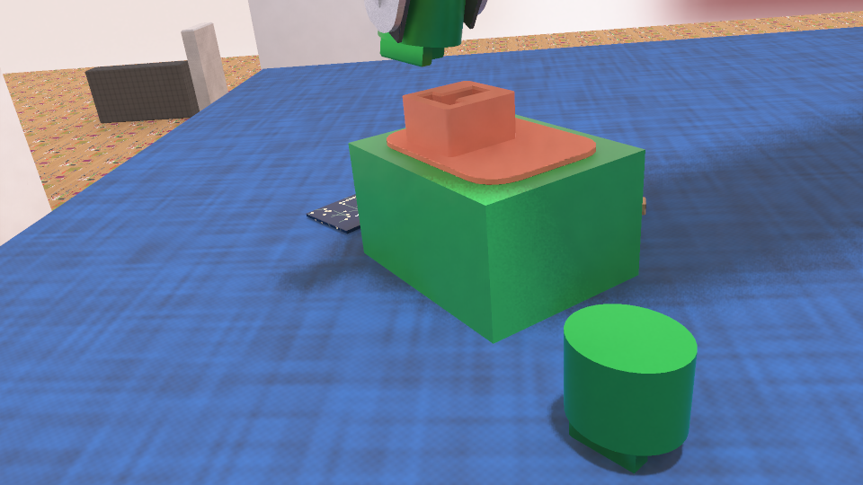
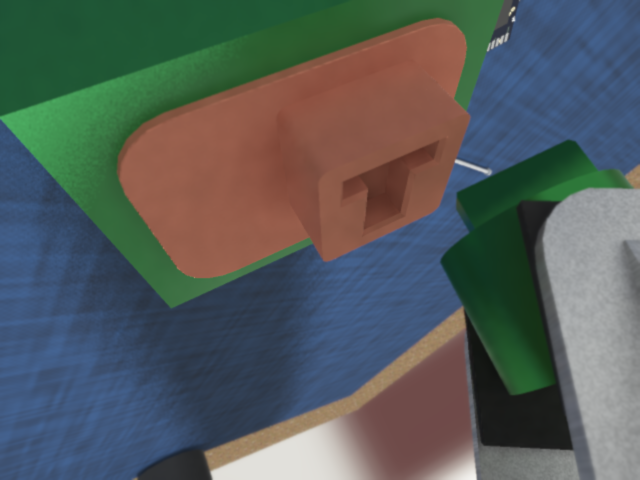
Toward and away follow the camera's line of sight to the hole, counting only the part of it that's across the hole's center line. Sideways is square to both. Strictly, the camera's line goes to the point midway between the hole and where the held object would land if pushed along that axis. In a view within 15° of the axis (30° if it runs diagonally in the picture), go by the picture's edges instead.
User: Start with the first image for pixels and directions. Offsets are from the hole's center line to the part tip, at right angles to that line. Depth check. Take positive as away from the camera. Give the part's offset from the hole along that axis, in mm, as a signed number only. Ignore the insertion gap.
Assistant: +10.6

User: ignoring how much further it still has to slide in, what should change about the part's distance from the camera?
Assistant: make it closer

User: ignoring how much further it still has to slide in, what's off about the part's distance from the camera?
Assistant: it's too far

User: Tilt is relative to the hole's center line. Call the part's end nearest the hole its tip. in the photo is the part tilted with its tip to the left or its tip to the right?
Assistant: left

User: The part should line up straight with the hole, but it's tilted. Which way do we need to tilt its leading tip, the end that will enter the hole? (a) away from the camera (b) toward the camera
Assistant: b

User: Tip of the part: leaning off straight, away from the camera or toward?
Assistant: Away

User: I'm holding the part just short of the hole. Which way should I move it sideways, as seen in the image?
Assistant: Right.

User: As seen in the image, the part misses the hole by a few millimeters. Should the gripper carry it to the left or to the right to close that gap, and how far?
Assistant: To the right, 12.9 mm

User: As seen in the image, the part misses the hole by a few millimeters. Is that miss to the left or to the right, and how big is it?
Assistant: To the left, 12.9 mm
